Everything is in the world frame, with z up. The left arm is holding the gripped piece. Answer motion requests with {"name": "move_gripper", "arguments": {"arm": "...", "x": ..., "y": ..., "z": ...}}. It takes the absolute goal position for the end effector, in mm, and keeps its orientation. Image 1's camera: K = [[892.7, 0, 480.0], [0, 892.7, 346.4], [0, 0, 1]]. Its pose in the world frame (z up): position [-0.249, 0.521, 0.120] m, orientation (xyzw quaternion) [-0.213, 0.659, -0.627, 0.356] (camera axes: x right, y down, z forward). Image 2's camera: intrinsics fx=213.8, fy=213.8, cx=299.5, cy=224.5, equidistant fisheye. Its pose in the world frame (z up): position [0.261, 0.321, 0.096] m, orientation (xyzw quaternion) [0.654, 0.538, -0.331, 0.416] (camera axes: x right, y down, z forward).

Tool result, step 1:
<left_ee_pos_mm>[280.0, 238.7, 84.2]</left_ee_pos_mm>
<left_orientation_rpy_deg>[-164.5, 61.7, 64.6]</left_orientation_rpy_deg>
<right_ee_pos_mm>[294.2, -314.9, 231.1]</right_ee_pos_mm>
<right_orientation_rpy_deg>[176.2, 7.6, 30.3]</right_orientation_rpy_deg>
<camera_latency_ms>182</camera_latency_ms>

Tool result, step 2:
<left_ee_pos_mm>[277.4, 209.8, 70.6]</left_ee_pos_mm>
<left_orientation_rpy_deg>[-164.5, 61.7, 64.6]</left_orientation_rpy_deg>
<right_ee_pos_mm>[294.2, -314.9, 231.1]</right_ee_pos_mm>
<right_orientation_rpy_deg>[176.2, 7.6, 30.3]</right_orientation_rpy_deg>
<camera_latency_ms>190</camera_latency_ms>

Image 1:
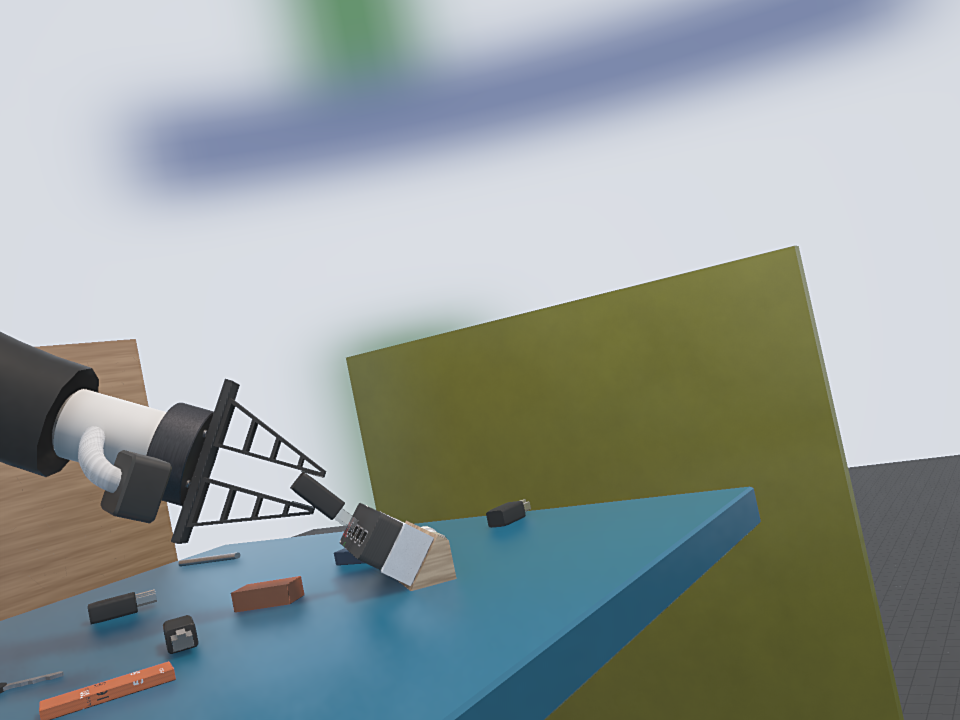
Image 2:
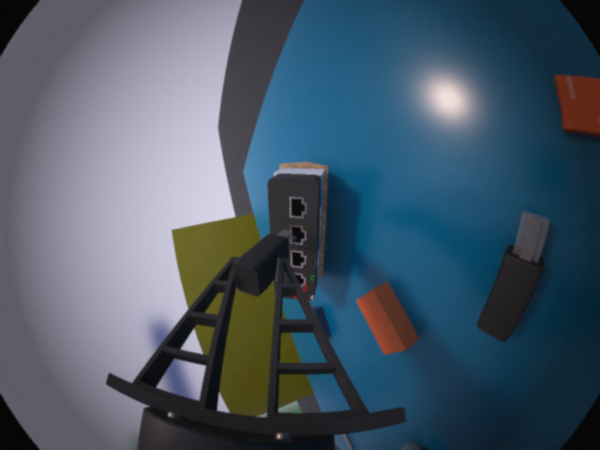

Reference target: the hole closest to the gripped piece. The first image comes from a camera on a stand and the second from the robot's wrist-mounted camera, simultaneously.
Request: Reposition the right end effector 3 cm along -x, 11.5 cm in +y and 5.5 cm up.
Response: {"name": "move_gripper", "arguments": {"arm": "right", "x": 264.2, "y": -199.9, "z": 286.1}}
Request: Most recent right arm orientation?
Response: [176.2, 7.6, 30.3]
